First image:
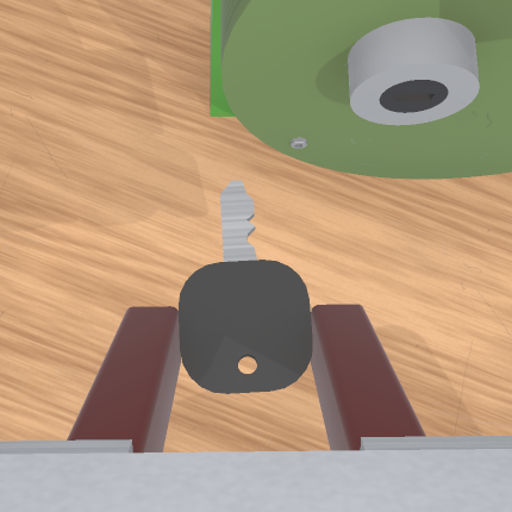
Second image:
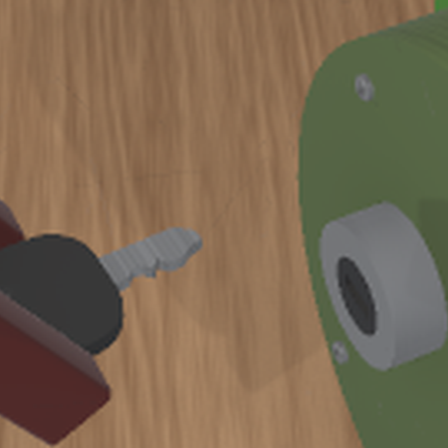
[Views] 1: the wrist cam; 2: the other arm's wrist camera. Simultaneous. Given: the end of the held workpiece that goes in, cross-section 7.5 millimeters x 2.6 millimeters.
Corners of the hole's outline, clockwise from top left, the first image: [396, 92], [435, 93], [430, 100], [392, 100]
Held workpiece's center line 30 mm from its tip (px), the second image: [45, 302]
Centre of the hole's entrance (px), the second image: [356, 296]
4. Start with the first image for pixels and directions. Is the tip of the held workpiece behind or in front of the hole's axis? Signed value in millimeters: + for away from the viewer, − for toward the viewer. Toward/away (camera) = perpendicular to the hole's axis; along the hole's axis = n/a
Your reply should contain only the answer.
10.9
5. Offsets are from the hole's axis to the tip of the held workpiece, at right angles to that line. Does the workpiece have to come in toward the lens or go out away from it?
in
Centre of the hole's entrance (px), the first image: [413, 96]
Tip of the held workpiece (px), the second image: [198, 239]
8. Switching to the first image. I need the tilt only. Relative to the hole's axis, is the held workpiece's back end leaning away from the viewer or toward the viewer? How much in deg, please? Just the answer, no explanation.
0 degrees
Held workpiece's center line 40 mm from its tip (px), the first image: [247, 365]
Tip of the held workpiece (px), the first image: [236, 182]
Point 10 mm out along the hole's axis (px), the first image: [416, 142]
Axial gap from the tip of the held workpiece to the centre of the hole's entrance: 11.8 mm
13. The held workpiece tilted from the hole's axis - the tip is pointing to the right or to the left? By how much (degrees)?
Left, 3 degrees
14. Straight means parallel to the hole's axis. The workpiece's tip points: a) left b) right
a
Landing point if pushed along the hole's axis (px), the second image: [258, 217]
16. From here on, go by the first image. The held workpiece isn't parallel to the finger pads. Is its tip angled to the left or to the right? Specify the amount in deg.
Left, 3 degrees
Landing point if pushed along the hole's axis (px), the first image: [236, 132]
